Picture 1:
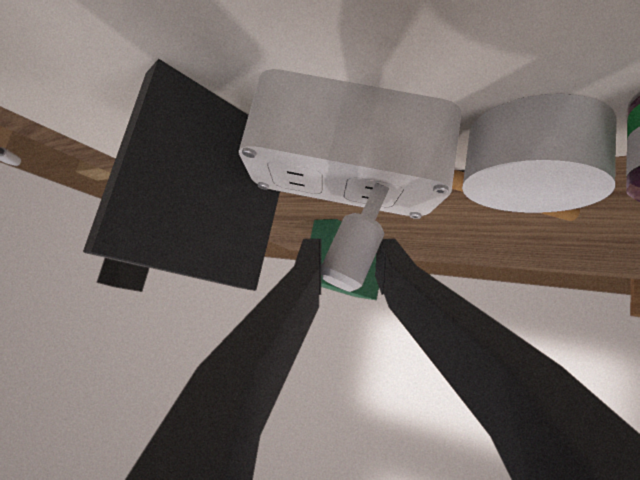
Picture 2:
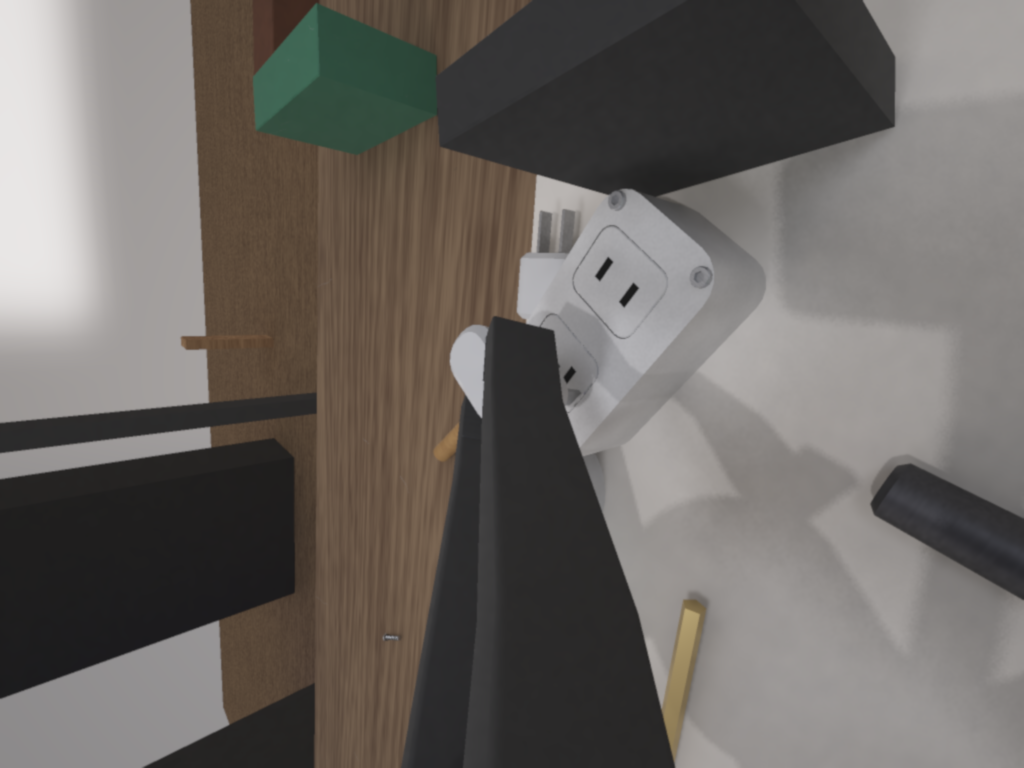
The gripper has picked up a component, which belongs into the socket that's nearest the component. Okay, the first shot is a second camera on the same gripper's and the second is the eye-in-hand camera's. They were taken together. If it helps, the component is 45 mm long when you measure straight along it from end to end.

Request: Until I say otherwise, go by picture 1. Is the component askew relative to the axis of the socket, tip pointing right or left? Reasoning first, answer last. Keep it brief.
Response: Tip at (379, 190)
30 mm back along its center line: (352, 251)
If it were straight, that would be at (368, 256)
The difference has a component of 16.8 px left
At about 2.38 px/mm, that's 16.8 / 2.38 = 7.1 mm
Its back end leans asin(7.1 / 30) = 14° that way, so its tip points right
Final answer: Right

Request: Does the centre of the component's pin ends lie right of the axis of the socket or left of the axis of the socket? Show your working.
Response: Tip at (379, 190), socket at (371, 193)
Gap along the axis ≈ 0.8 mm
Pushed straight in, it lands at (380, 189)
Its miss has a component of 7.7 px right
Scale that way ≈ 2.24 px/mm
Offset = 7.7 / 2.24 = 3.4 mm
Final answer: Right

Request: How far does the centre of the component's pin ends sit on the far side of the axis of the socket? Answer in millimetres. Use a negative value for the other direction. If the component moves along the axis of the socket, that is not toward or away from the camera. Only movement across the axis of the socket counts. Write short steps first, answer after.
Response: Picture 1: tip at (379, 190), socket at (371, 193)
Picture 2: tip at (564, 384), socket at (558, 363)
Let g be the gap along the axis, d the offset away from picture 1's camera, and s the offset to the right in picture 1
s ≈ 3.4 mm
In picture 1 it looks -1.8 mm out along the axis: 0.93 g + 0.36 d = -1.8
In picture 2 it looks 7.4 mm across the axis (down is positive): -0.68 d + 0.73 s = 7.4
Solving: g = 0.9 mm, d = -7.2 mm
Final answer: -7.2

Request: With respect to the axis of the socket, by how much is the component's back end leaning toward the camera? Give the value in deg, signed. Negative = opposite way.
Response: 2
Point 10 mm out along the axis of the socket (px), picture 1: (367, 214)
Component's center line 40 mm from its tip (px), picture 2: (490, 373)
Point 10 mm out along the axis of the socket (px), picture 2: (538, 365)
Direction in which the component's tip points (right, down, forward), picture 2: [0.61, 0.08, 0.79]
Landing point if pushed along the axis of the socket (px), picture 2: (565, 384)

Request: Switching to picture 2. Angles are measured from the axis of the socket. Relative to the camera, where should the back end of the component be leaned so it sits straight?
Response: Away from the camera
